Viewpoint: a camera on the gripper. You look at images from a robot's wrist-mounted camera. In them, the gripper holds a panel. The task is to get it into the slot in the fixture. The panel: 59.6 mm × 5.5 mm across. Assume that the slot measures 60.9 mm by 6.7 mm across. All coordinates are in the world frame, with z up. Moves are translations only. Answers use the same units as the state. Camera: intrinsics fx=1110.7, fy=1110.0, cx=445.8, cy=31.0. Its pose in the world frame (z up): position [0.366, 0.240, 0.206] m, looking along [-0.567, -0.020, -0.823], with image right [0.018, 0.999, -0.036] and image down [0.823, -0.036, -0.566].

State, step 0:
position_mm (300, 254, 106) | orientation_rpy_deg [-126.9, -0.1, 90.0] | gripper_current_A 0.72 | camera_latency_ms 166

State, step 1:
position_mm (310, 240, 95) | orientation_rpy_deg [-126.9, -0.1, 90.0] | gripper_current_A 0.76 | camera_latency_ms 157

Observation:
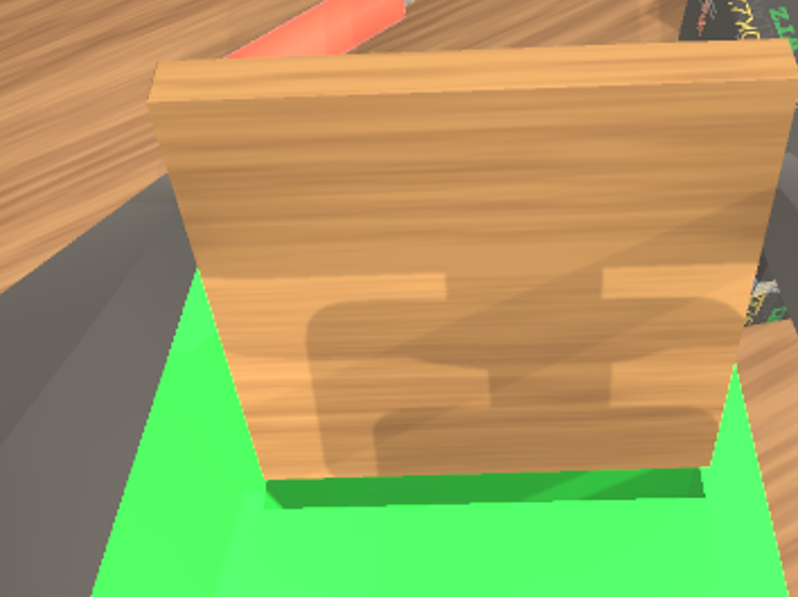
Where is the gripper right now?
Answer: (310, 240, 95)
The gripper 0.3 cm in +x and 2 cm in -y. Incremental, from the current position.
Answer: (3, -20, 0)
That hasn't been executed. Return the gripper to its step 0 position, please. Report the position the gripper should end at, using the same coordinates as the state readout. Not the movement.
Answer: (300, 254, 106)
